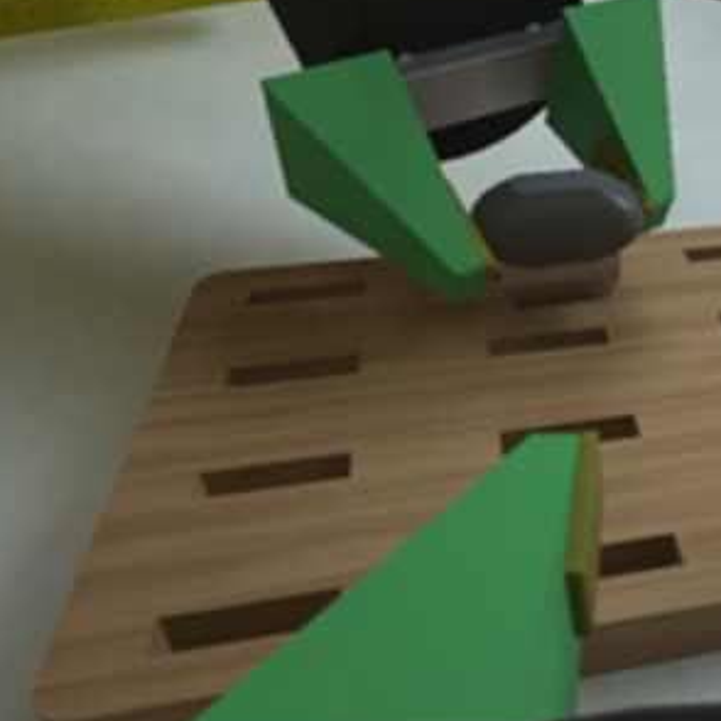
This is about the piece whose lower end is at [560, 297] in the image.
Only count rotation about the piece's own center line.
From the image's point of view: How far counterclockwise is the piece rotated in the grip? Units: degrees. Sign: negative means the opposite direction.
-20
